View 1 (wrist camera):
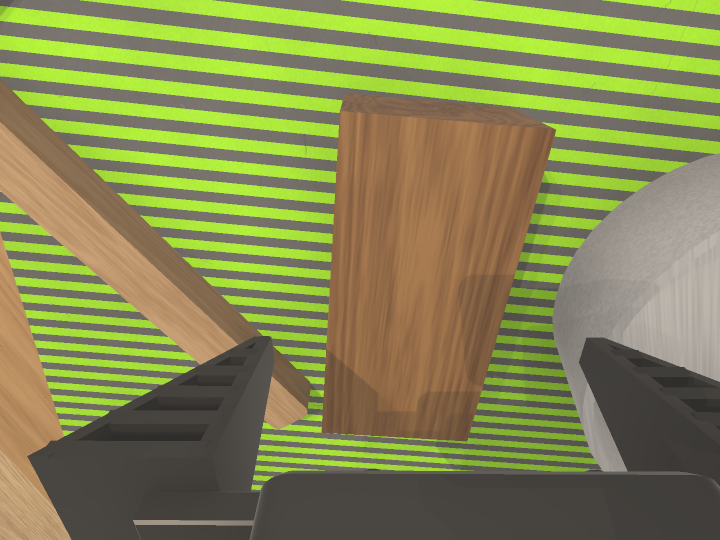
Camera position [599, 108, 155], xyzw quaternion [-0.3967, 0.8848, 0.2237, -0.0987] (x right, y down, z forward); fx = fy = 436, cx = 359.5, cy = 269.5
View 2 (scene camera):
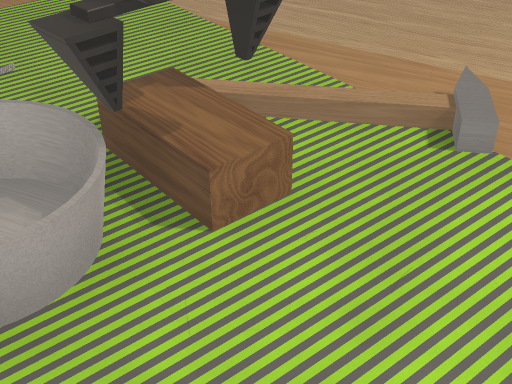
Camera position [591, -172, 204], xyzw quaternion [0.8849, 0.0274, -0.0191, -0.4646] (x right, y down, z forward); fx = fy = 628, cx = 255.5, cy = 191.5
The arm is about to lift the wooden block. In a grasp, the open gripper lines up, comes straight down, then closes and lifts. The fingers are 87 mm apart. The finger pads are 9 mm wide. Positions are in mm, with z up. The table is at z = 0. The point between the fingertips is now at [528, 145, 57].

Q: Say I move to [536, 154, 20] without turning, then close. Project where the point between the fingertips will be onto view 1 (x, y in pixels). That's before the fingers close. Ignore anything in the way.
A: [382, 282]

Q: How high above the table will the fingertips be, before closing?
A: 20 mm

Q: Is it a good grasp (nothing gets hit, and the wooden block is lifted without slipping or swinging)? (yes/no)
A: yes

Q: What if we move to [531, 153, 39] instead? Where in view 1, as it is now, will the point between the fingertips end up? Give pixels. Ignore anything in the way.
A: [396, 320]

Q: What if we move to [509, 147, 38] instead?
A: [450, 349]

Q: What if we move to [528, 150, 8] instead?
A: [400, 274]

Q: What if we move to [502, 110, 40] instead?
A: [562, 302]

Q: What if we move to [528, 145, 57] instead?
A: [427, 349]

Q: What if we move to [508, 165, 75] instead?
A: [424, 470]

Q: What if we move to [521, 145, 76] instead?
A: [454, 412]

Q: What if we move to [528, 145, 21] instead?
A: [414, 285]
